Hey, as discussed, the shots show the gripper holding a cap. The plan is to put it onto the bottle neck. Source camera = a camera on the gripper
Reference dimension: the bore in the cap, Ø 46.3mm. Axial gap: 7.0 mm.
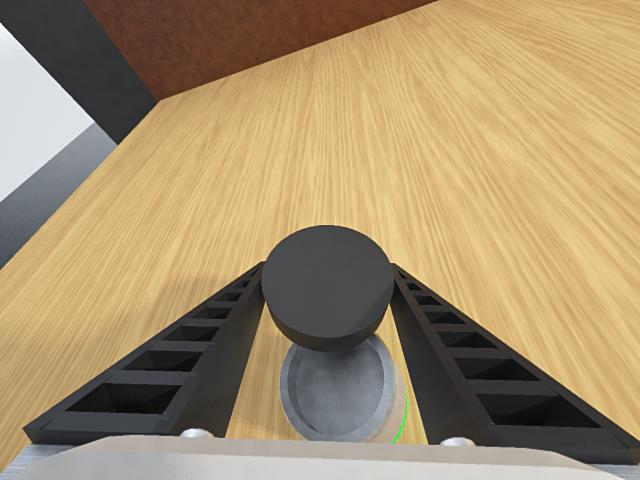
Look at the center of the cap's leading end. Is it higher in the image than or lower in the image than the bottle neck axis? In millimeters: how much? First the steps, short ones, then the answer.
Leading end at (327, 291), bottle neck at (333, 374)
Gap along the axis ≈ 7.0 mm
Pushed straight on, it lands at (331, 298)
Its miss has a component of 74.8 px up in the image
Scale that way ≈ 2.43 px/mm
Offset = 74.8 / 2.43 = 30.8 mm
Final answer: Higher, 30.8 mm
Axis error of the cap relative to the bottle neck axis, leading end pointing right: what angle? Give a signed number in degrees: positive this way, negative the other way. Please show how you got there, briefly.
Leading end at (327, 291)
10 mm back along its center line: (327, 278)
If it were straight, that would be at (320, 279)
The difference has a component of 6.7 px right
At about 2.45 px/mm, that's 6.7 / 2.45 = 2.7 mm
Its back end leans asin(2.7 / 10) = 16° that way, so its leading end points left
Final answer: -16
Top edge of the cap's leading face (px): (326, 245)
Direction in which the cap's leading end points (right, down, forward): [0.01, 0.65, 0.76]
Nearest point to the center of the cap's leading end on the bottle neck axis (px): (328, 369)
